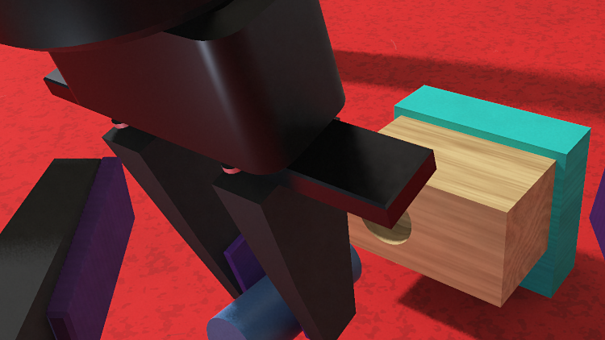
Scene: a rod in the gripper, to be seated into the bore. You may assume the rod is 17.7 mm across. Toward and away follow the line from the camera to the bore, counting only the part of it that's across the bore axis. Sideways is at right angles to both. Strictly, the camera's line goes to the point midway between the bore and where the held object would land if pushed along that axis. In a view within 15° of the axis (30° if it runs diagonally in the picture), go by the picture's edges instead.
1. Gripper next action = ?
It's lined up and straight, so slide it straight in.
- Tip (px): (337, 257)
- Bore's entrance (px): (384, 216)
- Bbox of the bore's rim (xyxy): [359, 188, 411, 244]
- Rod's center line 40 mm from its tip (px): (241, 339)
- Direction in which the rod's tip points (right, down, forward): [0.61, -0.38, 0.69]
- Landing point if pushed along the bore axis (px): (384, 216)
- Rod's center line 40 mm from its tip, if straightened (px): (241, 339)
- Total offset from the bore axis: 0 mm
